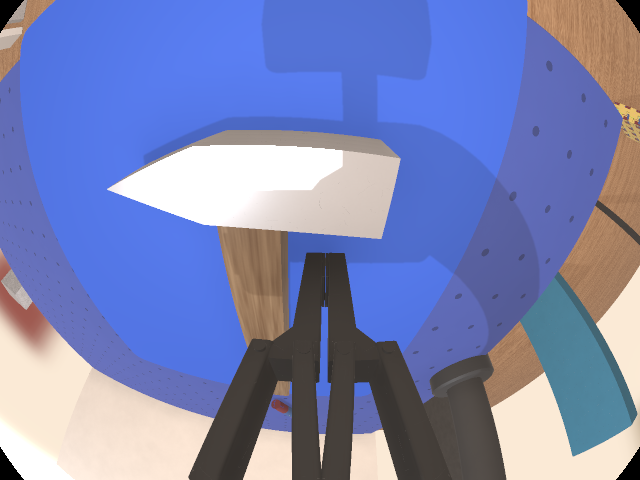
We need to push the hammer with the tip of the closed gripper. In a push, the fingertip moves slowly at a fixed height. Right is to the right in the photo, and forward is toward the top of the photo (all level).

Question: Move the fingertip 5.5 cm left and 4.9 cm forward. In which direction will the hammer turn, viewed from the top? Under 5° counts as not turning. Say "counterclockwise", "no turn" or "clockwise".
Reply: clockwise
